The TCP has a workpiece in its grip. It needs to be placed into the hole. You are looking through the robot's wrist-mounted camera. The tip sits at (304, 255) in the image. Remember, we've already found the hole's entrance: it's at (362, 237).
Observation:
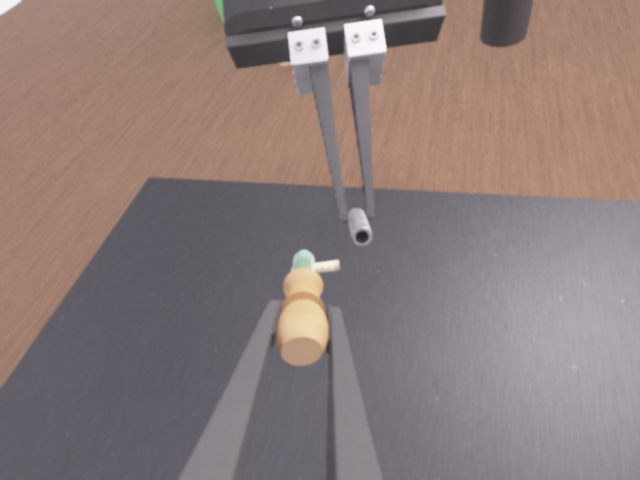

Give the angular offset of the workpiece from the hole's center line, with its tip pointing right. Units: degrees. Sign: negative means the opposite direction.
-2
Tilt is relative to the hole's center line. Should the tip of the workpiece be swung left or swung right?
It should be swung right.
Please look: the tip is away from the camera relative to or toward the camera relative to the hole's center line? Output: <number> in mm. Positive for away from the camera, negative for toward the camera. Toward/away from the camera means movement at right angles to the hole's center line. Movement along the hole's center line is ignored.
6.0
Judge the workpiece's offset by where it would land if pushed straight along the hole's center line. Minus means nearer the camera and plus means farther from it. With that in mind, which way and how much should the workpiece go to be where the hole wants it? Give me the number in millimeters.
-6.0 mm
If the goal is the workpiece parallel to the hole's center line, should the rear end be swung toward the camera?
no
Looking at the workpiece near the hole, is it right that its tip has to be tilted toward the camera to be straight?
Yes
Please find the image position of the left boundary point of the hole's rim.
(355, 237)
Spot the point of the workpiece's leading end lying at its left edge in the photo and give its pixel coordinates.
(297, 256)
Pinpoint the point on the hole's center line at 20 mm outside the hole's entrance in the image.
(368, 257)
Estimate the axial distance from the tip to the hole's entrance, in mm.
0.3 mm
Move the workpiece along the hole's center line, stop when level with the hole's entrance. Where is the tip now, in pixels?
(304, 255)
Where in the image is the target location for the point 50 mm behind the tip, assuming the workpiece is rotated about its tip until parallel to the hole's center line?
(296, 325)
